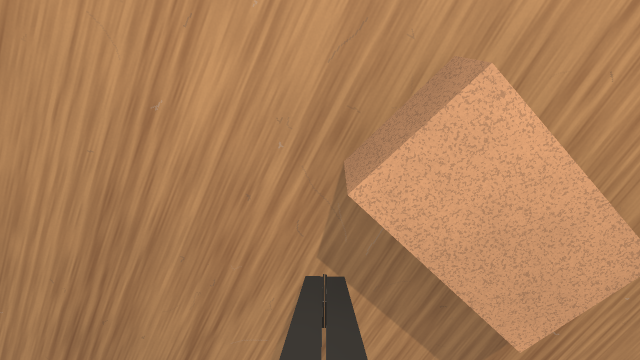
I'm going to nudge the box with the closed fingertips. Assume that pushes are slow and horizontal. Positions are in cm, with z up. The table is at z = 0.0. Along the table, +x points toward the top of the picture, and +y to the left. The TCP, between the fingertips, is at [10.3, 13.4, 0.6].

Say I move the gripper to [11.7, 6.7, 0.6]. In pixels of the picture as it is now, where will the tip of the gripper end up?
[495, 260]

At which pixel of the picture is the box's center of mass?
[488, 208]

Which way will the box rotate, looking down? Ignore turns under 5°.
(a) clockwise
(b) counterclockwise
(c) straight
b

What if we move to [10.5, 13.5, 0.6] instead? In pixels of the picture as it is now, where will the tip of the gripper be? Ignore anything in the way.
[323, 283]
